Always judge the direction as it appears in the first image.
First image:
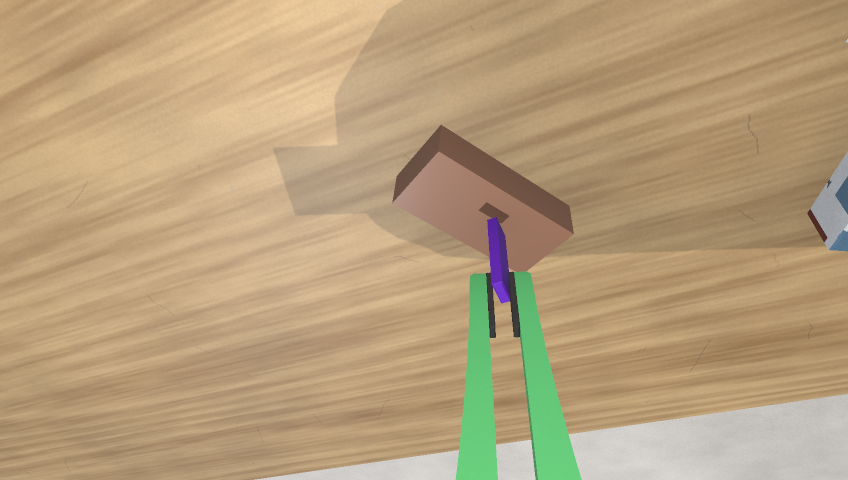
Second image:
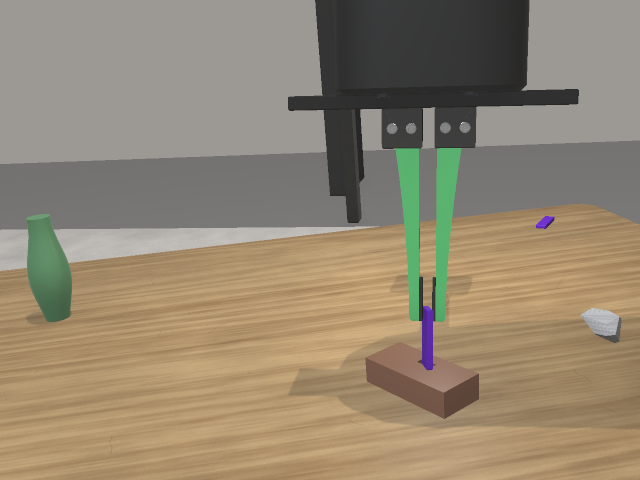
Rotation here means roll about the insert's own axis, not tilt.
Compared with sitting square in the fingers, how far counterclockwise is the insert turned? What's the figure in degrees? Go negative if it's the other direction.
+19
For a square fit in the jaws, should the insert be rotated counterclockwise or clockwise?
Clockwise
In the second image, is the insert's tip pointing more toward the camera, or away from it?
Away
